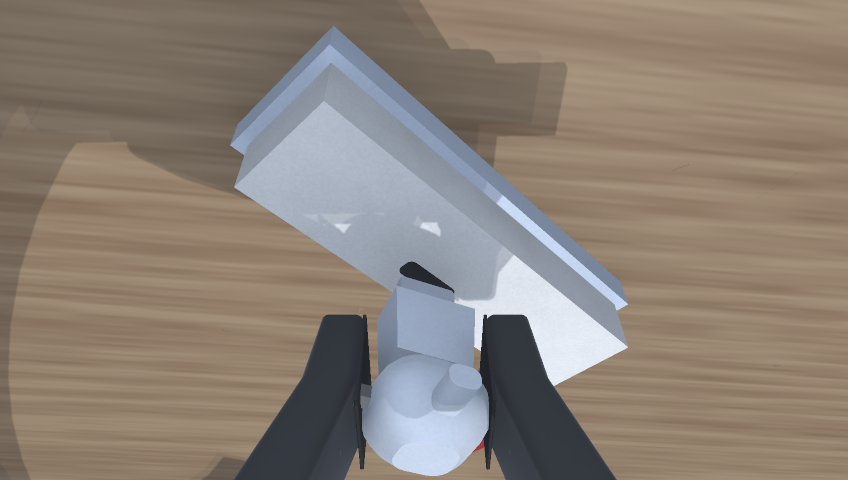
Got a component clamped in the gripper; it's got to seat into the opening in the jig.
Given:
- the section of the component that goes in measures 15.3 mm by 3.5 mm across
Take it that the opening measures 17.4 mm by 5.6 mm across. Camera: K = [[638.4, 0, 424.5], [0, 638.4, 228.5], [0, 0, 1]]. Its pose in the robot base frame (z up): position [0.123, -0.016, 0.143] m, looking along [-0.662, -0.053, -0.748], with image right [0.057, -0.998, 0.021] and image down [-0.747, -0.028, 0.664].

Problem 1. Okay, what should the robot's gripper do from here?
Twist the component 23 degrees clockwise, as seen from its rear end. Then slide it straight in.

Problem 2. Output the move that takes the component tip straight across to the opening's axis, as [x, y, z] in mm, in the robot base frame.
[-0.5, -0.6, 0.0]

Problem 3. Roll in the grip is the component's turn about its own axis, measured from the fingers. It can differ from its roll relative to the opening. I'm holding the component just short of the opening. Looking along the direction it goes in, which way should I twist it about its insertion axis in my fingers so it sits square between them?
Counterclockwise

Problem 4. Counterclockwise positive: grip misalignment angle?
-23°

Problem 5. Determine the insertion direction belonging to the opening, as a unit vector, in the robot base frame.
[0.00, 0.00, -1.00]

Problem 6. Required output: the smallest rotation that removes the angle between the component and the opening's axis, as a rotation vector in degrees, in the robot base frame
[1, -1, 0]

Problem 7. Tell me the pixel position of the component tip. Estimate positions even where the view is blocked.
[425, 287]

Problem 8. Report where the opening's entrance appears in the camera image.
[427, 281]

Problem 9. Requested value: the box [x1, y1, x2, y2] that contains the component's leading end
[397, 275, 453, 299]

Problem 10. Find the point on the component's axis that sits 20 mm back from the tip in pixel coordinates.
[425, 348]

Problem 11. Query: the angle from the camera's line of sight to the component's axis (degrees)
46

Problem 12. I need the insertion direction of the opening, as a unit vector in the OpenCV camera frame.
[-0.02, -0.66, 0.75]

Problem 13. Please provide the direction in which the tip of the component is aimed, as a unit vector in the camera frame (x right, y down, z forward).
[0.00, -0.65, 0.76]

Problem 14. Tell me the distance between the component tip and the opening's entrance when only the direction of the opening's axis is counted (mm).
2.7

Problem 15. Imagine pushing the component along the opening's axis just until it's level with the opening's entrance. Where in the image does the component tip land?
[425, 280]
